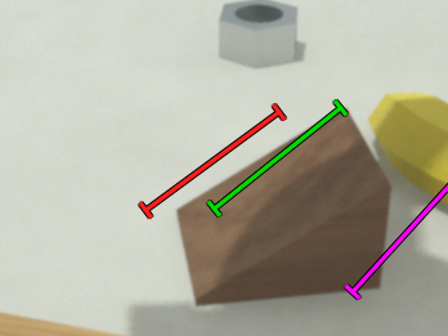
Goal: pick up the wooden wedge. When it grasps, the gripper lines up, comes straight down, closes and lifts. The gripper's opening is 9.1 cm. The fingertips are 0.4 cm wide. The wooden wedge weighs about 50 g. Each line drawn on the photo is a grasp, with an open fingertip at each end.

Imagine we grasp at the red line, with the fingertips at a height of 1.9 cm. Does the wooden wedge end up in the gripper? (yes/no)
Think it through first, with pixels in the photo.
Open fingertips: (145, 210) and (279, 112)
Way in: clear.
Between the pads: nothing. They close 0.9 cm short of it.
Answer: no
